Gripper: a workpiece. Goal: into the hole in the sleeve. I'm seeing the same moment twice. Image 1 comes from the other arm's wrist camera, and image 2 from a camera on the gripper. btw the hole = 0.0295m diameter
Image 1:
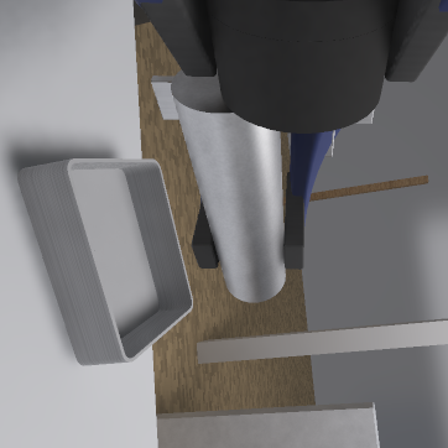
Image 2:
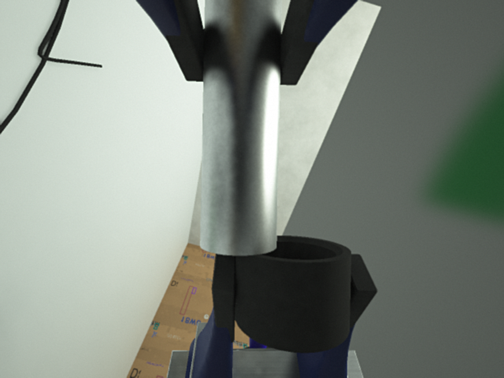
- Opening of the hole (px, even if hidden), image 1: x=301, y=85
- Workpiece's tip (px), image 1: x=225, y=82
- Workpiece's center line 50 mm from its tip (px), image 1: x=247, y=221
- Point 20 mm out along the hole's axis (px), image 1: x=300, y=153
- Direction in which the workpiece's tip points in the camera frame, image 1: [0.03, -0.59, -0.81]
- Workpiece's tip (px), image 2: x=238, y=244
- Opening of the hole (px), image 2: x=291, y=245
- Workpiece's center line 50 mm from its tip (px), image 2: x=241, y=95
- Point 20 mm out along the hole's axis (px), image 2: x=292, y=187
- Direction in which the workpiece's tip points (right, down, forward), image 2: [-0.02, 1.00, 0.01]
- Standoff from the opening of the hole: 0 mm
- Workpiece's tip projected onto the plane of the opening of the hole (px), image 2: x=238, y=245
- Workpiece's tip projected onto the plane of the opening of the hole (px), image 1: x=225, y=81
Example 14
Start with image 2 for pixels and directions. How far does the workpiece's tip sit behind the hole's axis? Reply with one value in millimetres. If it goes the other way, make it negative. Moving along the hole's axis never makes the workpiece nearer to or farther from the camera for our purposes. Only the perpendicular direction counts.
-3
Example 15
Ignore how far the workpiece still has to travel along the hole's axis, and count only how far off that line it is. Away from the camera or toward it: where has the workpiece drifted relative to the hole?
Toward it
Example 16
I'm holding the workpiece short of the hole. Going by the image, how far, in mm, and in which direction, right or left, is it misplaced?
18 mm, left
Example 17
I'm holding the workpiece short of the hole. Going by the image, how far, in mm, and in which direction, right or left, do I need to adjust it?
18 mm, right
